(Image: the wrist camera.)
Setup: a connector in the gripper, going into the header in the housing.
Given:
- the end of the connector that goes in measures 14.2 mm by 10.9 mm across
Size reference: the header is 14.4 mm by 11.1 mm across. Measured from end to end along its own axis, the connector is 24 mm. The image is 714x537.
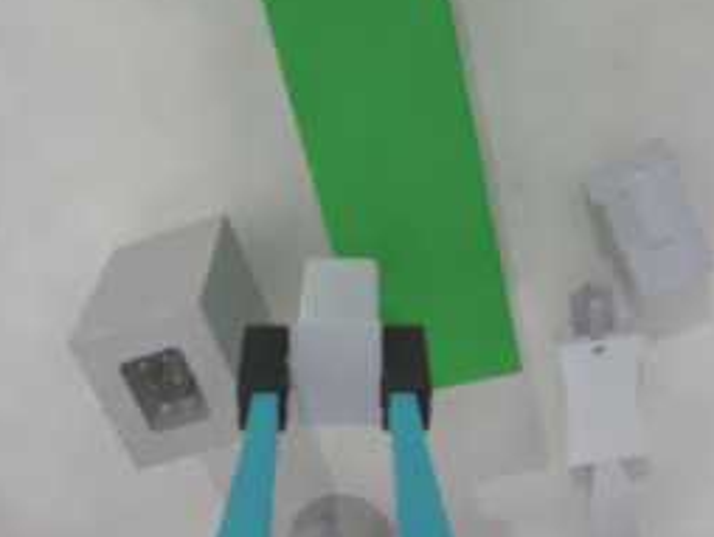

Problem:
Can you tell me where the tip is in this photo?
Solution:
(341, 300)
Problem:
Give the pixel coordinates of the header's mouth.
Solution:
(165, 391)
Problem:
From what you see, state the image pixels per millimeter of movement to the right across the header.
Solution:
6.1
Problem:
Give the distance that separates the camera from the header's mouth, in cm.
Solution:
18.0 cm
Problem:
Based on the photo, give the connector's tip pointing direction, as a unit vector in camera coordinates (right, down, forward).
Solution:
[0.02, -0.50, 0.87]
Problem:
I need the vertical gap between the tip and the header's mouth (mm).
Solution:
0 mm
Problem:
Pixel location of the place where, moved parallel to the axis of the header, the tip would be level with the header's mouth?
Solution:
(341, 299)
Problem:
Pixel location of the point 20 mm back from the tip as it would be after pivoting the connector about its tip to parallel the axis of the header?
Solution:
(339, 362)
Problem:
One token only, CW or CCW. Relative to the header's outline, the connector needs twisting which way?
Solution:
CCW
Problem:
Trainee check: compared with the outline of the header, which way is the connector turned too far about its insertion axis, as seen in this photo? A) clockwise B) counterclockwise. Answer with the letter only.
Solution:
A
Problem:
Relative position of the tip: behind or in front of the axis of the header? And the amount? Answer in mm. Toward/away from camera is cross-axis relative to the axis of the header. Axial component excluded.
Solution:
in front, 22 mm
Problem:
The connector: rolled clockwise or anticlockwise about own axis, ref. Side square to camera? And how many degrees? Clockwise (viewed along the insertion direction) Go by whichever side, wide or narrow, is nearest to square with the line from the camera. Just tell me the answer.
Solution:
anticlockwise, 2 degrees
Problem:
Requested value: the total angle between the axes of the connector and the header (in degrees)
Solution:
0 degrees
